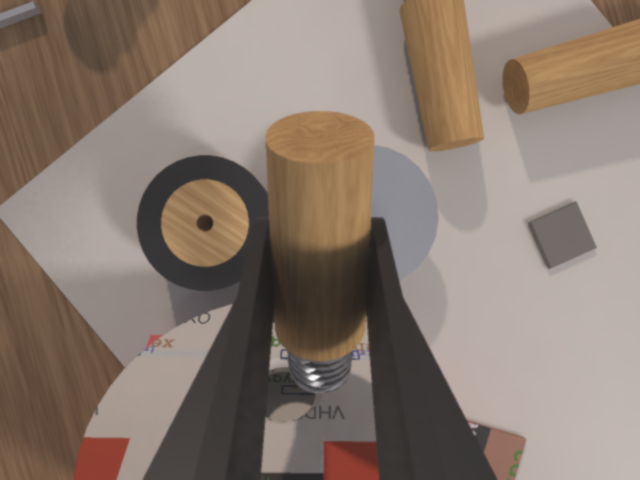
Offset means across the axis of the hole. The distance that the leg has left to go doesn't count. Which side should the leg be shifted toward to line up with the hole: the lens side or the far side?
the far side

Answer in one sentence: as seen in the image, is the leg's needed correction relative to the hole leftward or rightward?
Its needed correction is leftward.

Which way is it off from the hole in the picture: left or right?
Right

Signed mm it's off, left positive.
-9.2 mm

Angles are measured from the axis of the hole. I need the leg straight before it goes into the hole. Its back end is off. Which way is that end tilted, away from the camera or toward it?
Toward the camera.

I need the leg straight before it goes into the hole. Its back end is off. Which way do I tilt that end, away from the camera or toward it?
Away from the camera.

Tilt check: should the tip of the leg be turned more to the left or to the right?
left

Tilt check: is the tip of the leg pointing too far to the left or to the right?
right
